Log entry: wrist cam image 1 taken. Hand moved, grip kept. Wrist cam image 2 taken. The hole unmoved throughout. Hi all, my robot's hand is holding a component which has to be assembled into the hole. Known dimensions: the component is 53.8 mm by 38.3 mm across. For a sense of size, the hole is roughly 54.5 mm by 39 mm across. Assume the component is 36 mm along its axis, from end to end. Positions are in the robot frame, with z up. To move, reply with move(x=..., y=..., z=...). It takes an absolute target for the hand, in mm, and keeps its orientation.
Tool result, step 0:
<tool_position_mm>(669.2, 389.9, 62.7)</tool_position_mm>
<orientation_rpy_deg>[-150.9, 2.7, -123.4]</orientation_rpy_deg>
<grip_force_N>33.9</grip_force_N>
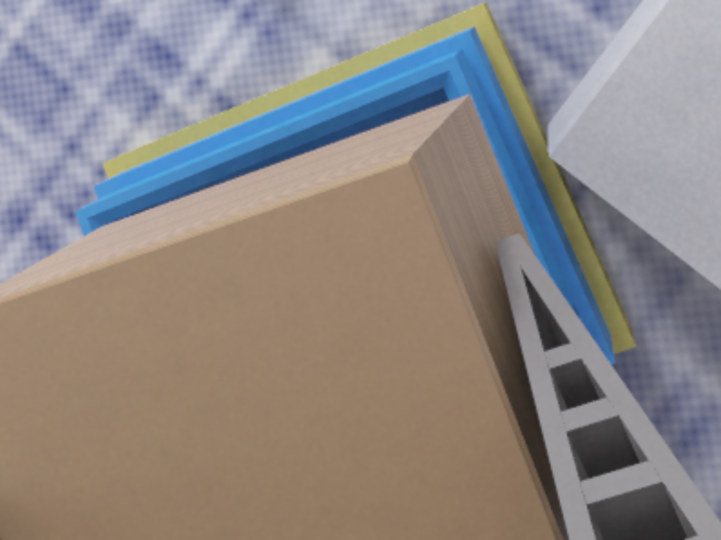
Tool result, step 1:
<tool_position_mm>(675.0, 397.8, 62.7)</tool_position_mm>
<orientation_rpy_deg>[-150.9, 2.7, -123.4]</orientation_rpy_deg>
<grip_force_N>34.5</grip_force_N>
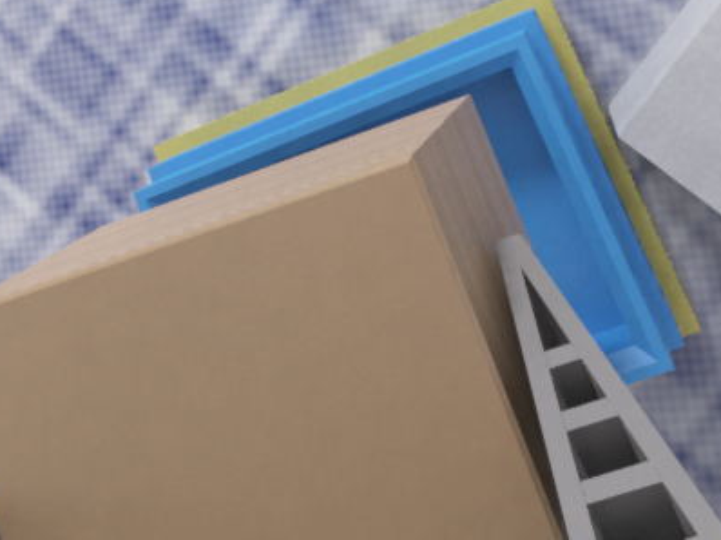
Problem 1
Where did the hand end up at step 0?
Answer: (669.2, 389.9, 62.7)
